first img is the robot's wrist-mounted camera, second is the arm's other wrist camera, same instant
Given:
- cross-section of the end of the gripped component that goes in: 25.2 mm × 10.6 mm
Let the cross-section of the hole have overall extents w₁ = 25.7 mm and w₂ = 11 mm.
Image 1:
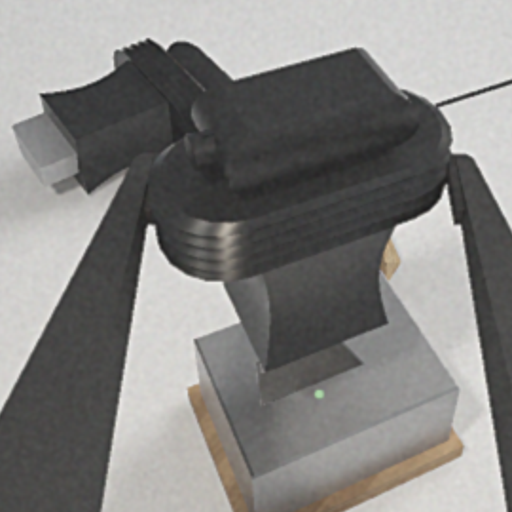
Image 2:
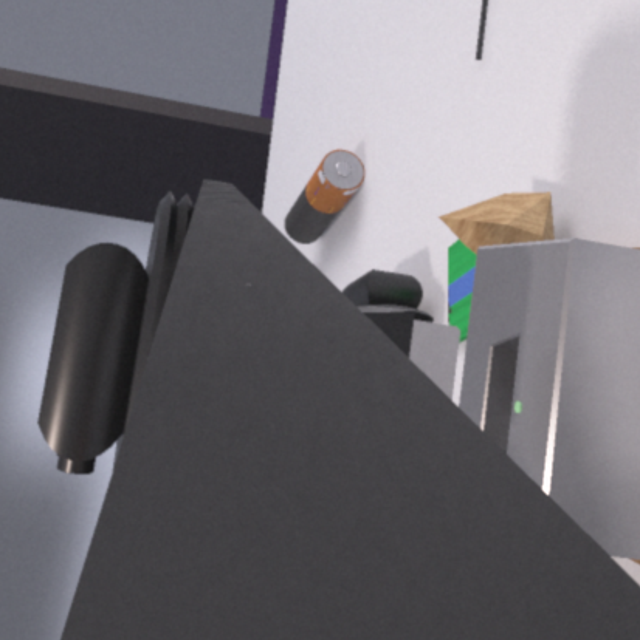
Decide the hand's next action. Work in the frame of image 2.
It's lined up and straight, so guide it straight in.
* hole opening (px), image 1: x=303, y=364
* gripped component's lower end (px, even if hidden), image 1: x=303, y=336
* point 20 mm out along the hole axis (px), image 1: x=303, y=312
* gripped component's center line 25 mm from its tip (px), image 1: x=304, y=264
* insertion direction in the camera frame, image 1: [-0.01, 0.76, 0.65]
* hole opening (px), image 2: x=497, y=400
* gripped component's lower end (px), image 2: x=441, y=392
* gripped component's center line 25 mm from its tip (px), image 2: x=313, y=375
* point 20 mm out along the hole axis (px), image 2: x=398, y=386
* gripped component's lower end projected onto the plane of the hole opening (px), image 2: x=497, y=400
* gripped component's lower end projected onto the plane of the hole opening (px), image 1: x=303, y=364
